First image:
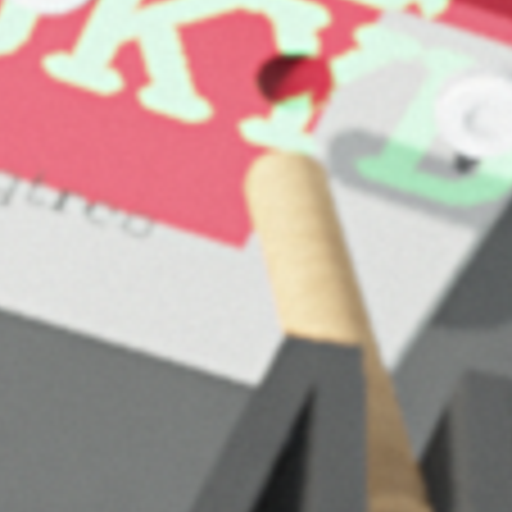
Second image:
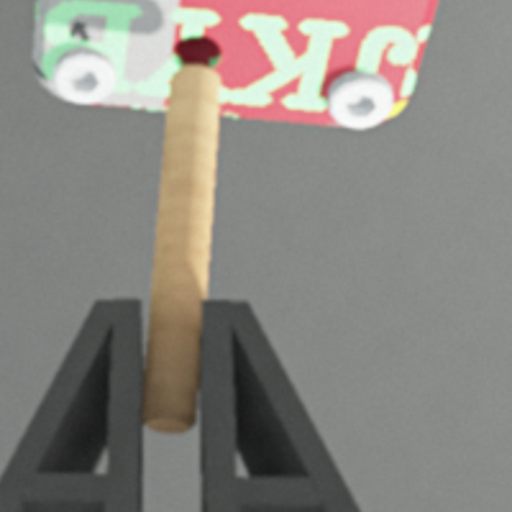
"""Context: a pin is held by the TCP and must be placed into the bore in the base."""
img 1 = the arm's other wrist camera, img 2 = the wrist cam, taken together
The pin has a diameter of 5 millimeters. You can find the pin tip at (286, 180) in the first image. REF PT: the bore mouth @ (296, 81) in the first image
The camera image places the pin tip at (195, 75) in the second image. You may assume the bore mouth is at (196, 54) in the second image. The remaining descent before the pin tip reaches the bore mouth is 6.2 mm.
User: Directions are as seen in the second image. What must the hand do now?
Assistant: Swing the pin's tail end 4.8° right and 17.4° towards the camera, pivoting on its tip. Move the pin 0.2 cm away from the camera. Then push it straight in.
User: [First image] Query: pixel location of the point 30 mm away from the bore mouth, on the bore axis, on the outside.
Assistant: (284, 467)
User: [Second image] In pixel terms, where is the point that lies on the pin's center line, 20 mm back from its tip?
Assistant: (181, 257)
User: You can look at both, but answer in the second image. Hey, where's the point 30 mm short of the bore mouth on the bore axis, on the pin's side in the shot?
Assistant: (201, 268)
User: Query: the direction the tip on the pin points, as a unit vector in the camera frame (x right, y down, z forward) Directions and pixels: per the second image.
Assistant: [0.12, -0.84, 0.52]
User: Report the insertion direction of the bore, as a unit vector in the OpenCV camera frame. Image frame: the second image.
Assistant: [0.06, -0.65, 0.76]
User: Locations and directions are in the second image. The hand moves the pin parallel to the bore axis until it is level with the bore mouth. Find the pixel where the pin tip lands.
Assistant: (194, 36)
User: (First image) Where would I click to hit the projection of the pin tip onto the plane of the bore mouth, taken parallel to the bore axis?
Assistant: (289, 109)
